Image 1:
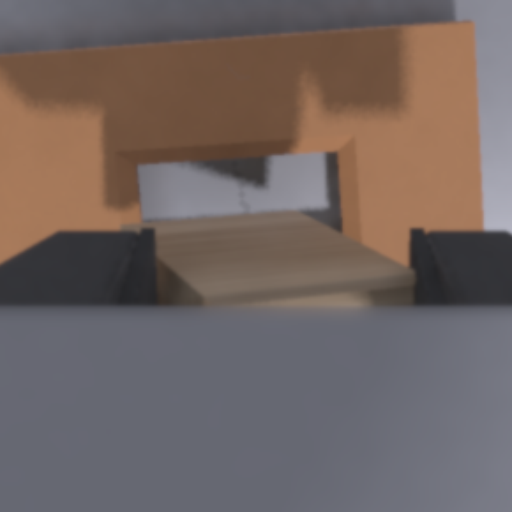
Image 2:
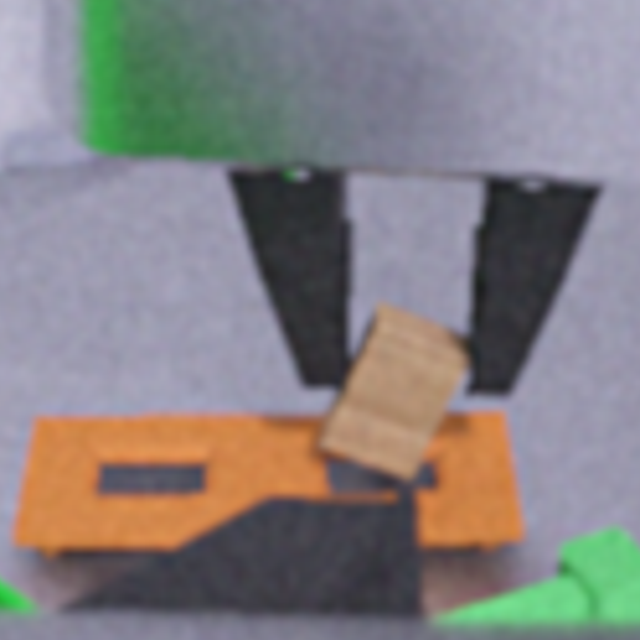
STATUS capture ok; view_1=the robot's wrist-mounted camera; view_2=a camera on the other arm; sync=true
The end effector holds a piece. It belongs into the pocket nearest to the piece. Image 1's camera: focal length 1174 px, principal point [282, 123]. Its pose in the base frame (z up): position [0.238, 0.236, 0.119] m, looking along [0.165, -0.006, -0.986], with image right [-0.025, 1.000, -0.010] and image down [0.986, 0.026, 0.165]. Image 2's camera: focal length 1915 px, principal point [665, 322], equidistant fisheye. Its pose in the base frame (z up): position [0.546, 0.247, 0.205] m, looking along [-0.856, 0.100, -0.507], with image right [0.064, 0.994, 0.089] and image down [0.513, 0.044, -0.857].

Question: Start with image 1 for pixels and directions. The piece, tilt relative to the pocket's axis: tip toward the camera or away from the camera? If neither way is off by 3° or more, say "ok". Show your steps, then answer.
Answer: Tip at [208, 261]
10 mm back along its center line: [243, 288]
If it were straight, that would be at [200, 294]
The difference has a component of 12.7 px toward the camera
At about 11.19 px/mm, that's 12.7 / 11.19 = 1.1 mm
Its back end leans asin(1.1 / 10) = 6° that way, so its tip points away from the camera
Final answer: away

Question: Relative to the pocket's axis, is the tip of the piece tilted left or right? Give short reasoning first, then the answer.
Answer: Tip at [208, 261]
10 mm back along its center line: [243, 288]
If it were straight, that would be at [200, 294]
The difference has a component of 41.0 px right
At about 11.64 px/mm, that's 41.0 / 11.64 = 3.5 mm
Its back end leans asin(3.5 / 10) = 20° that way, so its tip points left
Final answer: left

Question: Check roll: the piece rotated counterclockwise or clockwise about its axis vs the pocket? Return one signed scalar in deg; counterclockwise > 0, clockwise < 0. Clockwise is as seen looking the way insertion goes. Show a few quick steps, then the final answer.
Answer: Across its tip, its midline runs from [207, 223] to [208, 299]
Matched to the pocket, that would run from [205, 223] to [211, 299]
So it's rolled about 4° clockwise
Final answer: -4

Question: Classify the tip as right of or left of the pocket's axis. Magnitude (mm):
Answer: left, 2.1 mm

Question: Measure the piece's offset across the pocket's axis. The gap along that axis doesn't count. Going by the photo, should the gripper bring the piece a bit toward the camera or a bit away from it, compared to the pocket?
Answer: A bit toward the camera, 3.2 mm.

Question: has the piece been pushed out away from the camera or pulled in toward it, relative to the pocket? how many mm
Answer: pushed out away from the camera, 3.2 mm
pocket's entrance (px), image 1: [240, 219]
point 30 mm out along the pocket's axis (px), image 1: [221, 320]
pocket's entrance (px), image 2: [381, 468]
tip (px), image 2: [365, 451]
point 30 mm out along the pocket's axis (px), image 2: [383, 323]
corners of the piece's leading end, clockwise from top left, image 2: [325, 424], [407, 454], [406, 477], [323, 447]
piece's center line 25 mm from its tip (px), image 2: [420, 336]
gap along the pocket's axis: 5.5 mm
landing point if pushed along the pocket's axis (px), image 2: [365, 476]
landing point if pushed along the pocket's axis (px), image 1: [212, 245]

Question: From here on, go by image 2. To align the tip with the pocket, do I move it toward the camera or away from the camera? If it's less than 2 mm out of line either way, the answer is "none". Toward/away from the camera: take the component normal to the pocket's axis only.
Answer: away

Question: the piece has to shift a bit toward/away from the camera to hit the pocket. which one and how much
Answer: away, 2.6 mm

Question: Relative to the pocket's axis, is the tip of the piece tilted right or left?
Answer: left

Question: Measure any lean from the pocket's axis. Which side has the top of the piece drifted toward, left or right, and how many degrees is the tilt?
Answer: Right, 22°
